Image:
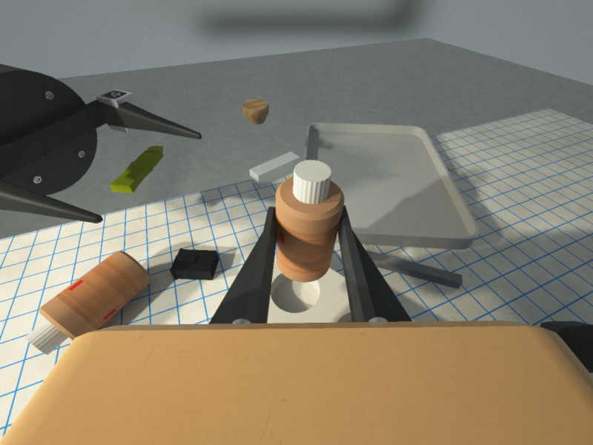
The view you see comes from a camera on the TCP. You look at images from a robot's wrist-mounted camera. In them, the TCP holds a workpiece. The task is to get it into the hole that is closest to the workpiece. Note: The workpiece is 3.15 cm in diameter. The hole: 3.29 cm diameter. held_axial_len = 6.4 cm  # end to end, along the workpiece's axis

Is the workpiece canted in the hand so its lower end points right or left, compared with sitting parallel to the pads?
Left
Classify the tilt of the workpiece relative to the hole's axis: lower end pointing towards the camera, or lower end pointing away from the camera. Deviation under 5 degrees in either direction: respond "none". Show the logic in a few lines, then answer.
If it were straight, the workpiece would be seen about 38° from end-on
It's seen about 36° from end-on
Its rear end leans 38 - 36 = 2° towards the camera, so its lower end points away from the camera
=> none
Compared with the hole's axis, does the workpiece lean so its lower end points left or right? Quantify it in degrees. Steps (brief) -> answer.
Lower end at (303, 260)
50 mm back along its center line: (310, 196)
If it were straight, that would be at (304, 194)
The difference has a component of 5.6 px right
At about 2.17 px/mm, that's 5.6 / 2.17 = 2.6 mm
Its rear end leans asin(2.6 / 50) = 3° that way, so its lower end points left
=> Left, 3 degrees
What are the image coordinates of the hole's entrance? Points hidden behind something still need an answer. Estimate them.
(295, 289)
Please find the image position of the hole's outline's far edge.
(295, 269)
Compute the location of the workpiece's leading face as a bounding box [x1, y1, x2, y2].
[279, 242, 326, 281]
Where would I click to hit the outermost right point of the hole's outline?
(319, 289)
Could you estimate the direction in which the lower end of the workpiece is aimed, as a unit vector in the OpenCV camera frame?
[-0.05, 0.70, 0.71]
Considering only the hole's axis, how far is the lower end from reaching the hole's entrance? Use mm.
30.8 mm
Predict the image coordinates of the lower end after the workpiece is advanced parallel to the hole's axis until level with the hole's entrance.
(302, 289)
